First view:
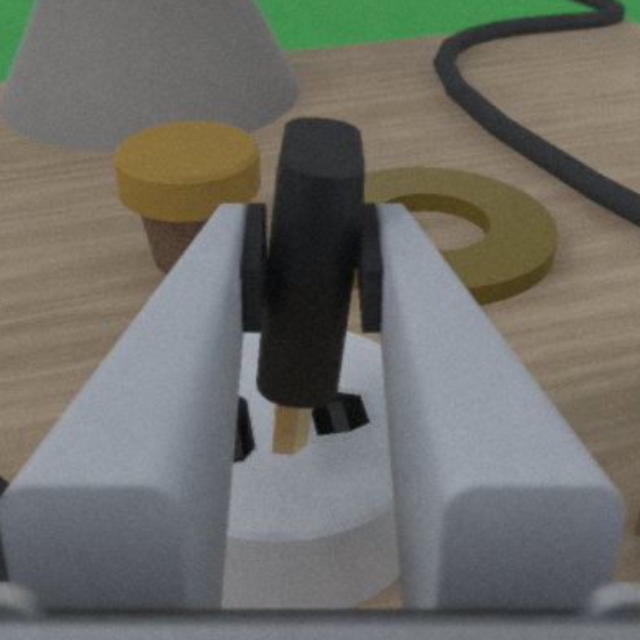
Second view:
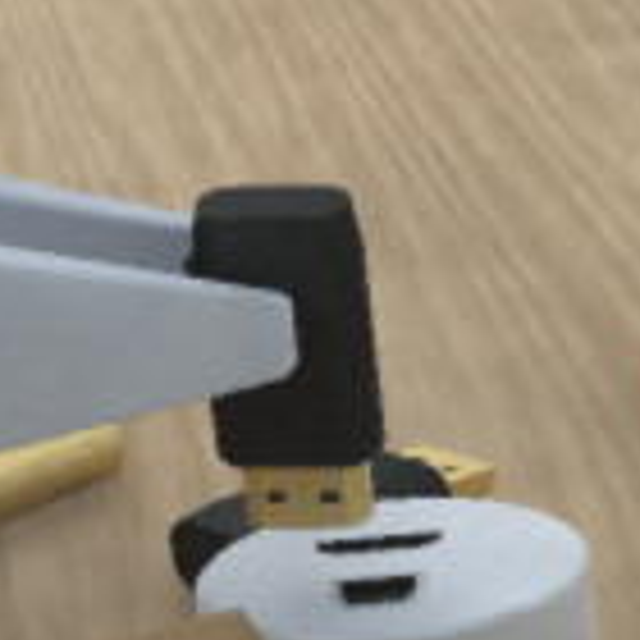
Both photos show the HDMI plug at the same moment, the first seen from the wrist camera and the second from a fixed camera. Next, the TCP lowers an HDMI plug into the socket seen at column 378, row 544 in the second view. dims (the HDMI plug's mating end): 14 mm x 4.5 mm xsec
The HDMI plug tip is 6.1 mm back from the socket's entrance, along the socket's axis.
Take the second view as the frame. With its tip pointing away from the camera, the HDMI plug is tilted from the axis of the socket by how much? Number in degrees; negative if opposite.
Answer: 6

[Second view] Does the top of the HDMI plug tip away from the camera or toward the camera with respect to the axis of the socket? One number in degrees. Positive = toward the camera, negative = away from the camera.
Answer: 6

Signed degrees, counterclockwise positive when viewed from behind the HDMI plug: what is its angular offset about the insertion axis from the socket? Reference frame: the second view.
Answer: -11

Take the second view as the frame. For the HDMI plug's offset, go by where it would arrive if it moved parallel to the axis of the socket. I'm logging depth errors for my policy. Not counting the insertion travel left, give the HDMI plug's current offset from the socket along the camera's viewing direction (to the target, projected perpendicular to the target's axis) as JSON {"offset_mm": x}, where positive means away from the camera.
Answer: {"offset_mm": -6.7}

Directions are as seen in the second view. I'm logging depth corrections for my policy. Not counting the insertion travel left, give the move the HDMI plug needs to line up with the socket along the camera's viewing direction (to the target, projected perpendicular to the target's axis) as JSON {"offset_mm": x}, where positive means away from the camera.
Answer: {"offset_mm": 6.7}
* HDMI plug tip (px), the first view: [290, 418]
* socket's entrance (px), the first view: [233, 425]
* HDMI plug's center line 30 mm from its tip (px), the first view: [314, 218]
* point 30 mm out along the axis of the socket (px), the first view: [225, 240]
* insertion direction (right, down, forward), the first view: [0.00, 0.91, 0.42]
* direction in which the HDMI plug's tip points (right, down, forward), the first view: [-0.11, 0.91, 0.40]
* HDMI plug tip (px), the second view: [310, 521]
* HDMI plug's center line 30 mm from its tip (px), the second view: [281, 281]
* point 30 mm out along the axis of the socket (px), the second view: [352, 299]
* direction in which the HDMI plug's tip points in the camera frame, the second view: [0.02, 0.88, 0.47]
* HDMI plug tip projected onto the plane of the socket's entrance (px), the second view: [316, 571]
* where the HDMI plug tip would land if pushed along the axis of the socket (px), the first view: [291, 454]
